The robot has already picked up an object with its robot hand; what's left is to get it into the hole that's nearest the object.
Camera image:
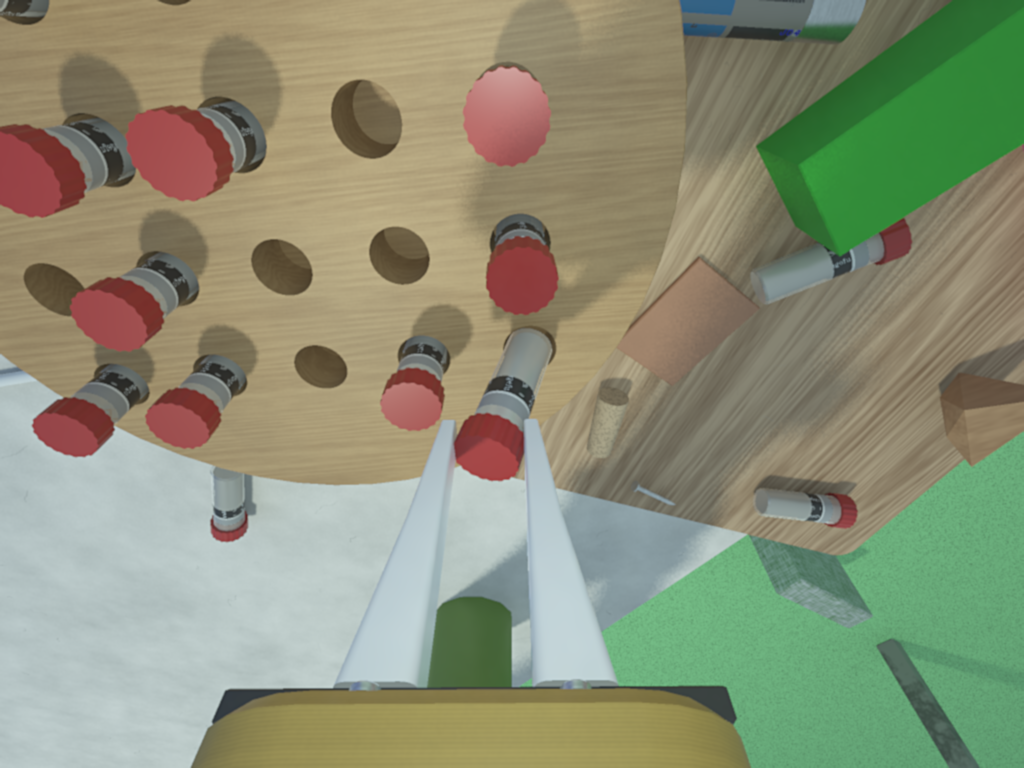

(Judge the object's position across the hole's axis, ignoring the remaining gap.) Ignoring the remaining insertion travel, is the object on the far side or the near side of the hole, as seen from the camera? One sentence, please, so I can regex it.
It is on the near side.
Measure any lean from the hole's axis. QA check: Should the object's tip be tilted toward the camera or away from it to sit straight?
The tip should be tilted 7° away from the camera.
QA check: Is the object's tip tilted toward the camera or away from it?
The tip is tilted 7° toward the camera.
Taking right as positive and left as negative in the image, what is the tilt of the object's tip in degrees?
16°
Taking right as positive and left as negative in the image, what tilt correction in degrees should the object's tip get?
-16°
